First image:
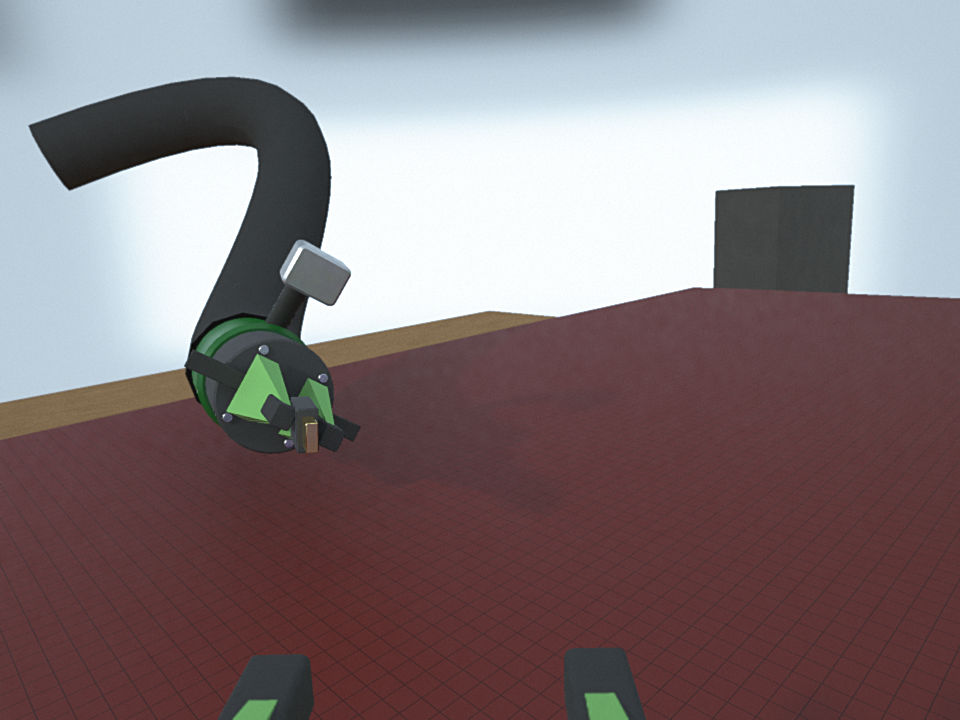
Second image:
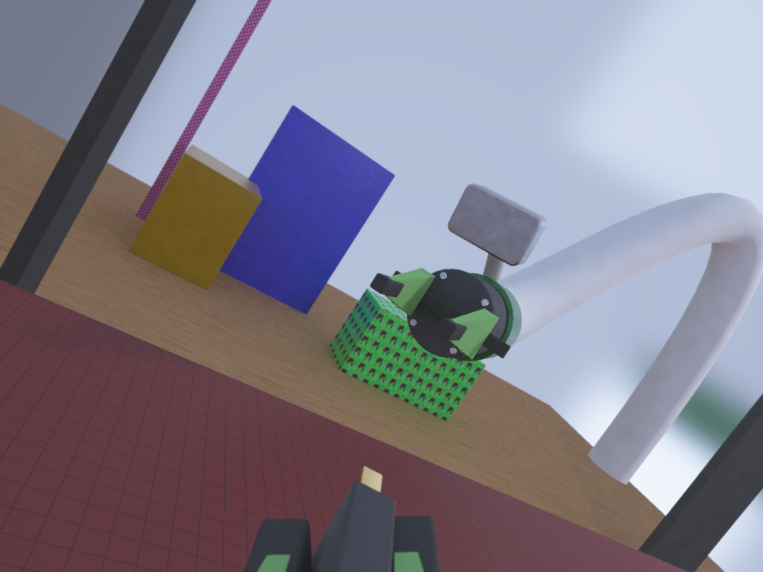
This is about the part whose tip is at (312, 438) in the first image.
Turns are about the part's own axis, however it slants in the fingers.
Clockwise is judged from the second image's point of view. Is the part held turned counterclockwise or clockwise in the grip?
Clockwise

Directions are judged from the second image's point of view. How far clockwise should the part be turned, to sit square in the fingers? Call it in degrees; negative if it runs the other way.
-29

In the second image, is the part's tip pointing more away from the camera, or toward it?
Away
